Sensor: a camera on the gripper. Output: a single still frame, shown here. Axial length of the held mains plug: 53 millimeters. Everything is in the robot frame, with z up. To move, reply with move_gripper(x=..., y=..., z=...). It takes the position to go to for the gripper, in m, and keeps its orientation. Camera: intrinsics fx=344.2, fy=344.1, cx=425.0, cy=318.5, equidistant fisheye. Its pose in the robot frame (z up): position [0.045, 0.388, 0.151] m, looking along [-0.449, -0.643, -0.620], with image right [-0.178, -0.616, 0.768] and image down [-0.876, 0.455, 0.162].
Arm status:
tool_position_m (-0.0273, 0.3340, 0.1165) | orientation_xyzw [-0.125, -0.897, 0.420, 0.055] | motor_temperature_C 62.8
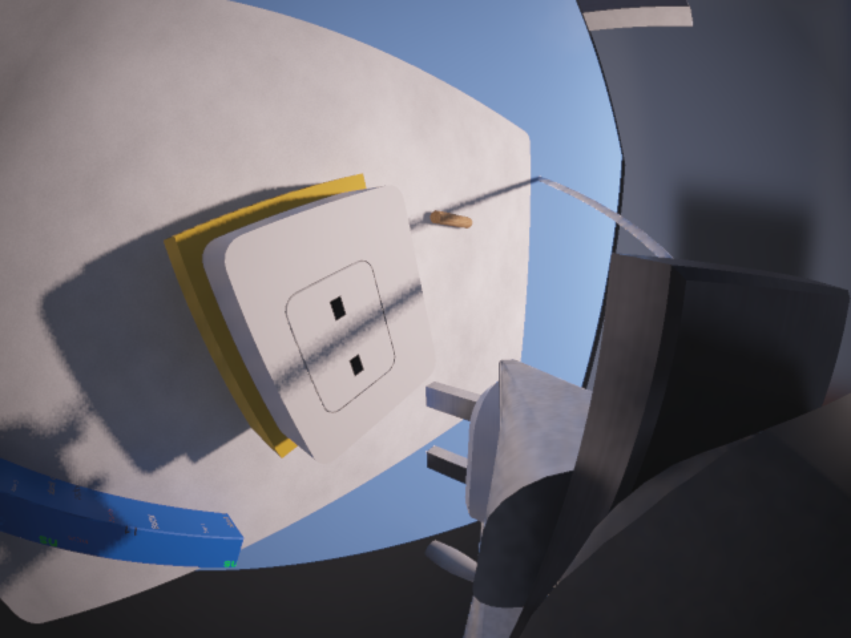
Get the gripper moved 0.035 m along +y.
move_gripper(x=-0.0273, y=0.3690, z=0.1165)
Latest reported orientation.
[-0.125, -0.897, 0.420, 0.055]
